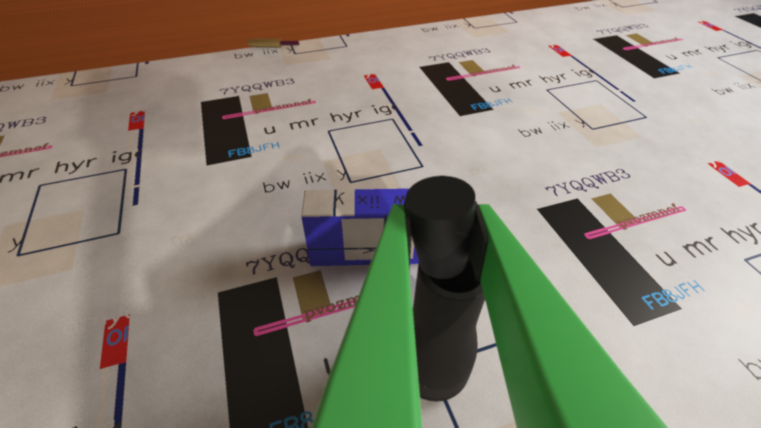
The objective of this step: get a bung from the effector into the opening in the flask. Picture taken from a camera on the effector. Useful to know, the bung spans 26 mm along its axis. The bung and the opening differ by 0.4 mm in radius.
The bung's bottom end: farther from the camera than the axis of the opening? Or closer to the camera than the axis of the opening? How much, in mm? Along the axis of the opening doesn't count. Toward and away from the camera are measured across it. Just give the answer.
2 mm closer
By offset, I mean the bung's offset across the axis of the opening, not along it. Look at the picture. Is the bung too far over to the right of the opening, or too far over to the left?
left
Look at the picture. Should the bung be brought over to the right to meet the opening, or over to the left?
right
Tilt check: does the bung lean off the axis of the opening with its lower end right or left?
Right
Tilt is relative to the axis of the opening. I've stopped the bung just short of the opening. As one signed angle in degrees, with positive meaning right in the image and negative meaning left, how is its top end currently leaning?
-8.6°
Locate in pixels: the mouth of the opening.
(455, 268)
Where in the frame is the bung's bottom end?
(442, 260)
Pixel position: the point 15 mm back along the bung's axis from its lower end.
(441, 226)
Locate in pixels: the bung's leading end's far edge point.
(446, 243)
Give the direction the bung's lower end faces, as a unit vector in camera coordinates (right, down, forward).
[0.12, 0.74, 0.66]
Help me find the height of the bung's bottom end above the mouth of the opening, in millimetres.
5
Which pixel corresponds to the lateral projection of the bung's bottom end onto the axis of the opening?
(457, 258)
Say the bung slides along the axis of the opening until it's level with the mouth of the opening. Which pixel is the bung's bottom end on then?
(440, 270)
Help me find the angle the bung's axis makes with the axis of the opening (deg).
9.0
